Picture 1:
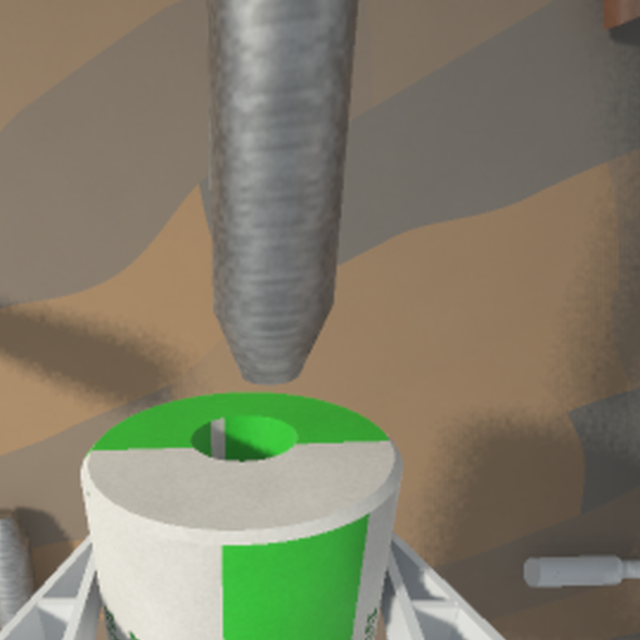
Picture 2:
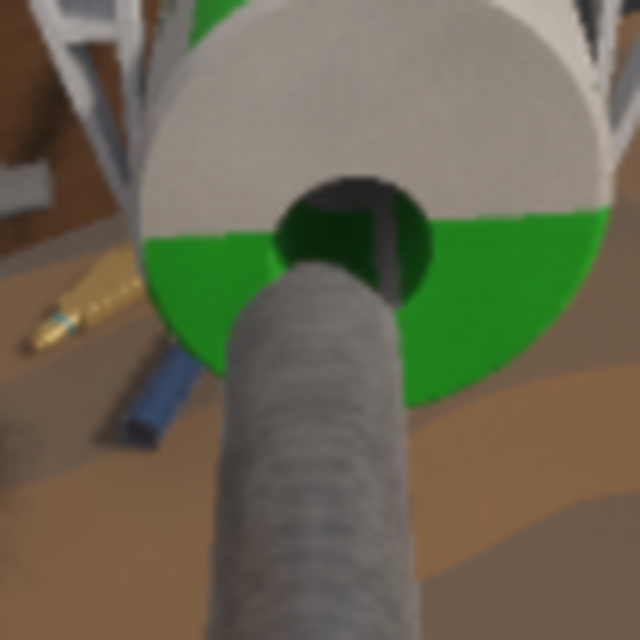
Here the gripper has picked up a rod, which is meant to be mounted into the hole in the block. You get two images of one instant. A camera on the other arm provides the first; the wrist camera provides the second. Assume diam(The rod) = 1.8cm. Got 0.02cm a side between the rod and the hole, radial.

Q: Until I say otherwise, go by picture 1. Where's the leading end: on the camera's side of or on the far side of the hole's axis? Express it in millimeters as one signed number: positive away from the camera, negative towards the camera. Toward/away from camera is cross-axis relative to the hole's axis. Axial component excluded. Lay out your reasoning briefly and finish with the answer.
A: Picture 1: leading end at [270, 374], hole at [243, 437]
Picture 2: leading end at [312, 299], hole at [350, 254]
Let g be the gap along the axis, d the offset away from picture 1's camera, and s the offset to the right in picture 1
s ≈ 4.3 mm
In picture 1 it looks 9.9 mm out along the axis: 0.9 g + 0.43 d - 0.01 s = 9.9
In picture 2 it looks 4.4 mm out along the axis: 0.46 g + 0.89 d - 0.07 s = 4.4
Solving: g = 11.3 mm, d = -0.6 mm
Answer: -0.6
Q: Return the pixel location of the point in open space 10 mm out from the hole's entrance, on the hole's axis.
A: [243, 382]
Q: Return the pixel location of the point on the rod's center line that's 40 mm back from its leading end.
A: [279, 65]
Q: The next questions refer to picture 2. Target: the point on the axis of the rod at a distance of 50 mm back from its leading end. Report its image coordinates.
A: [311, 583]
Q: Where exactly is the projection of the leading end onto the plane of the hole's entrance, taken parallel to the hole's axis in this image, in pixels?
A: [312, 250]
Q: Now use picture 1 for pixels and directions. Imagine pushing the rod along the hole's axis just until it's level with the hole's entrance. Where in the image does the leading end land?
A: [268, 437]
